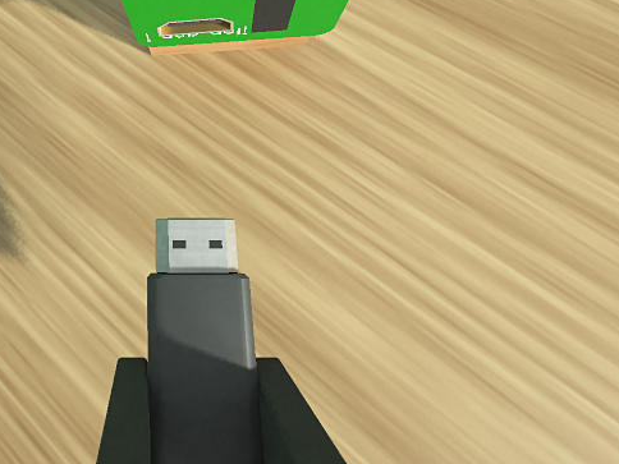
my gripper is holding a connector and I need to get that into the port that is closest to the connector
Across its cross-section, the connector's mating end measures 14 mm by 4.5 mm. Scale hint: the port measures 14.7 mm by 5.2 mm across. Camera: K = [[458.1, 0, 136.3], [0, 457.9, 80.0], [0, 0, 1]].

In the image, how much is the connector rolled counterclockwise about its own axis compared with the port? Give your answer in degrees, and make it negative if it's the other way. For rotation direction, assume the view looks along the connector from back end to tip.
-10

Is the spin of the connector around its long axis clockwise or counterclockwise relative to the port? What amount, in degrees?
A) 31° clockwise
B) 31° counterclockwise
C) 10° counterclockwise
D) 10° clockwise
D

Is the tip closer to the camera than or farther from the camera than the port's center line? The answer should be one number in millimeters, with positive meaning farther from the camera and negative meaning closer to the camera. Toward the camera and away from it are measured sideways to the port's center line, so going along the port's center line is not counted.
-0.3

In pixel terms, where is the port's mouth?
(194,26)

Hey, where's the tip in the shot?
(194,218)

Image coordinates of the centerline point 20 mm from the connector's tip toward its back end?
(200,346)

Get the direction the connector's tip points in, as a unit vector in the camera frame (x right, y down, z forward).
[0.00, -0.94, 0.35]

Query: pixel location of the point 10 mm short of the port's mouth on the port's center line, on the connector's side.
(197,71)

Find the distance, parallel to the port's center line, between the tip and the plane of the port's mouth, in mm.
38.3 mm

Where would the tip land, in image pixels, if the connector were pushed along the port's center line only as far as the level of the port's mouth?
(186,26)
